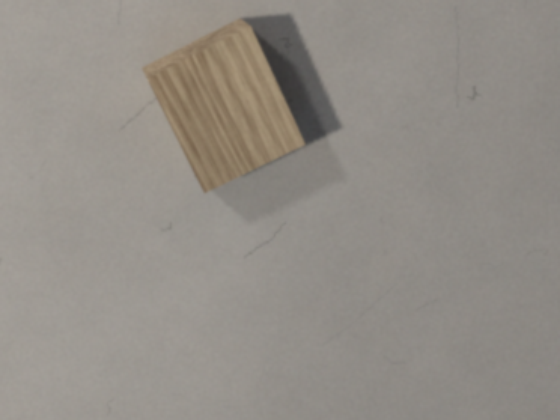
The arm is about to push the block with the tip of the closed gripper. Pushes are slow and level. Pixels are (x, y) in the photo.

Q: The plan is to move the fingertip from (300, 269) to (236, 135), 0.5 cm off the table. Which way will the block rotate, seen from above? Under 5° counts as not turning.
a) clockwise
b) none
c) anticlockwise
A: b
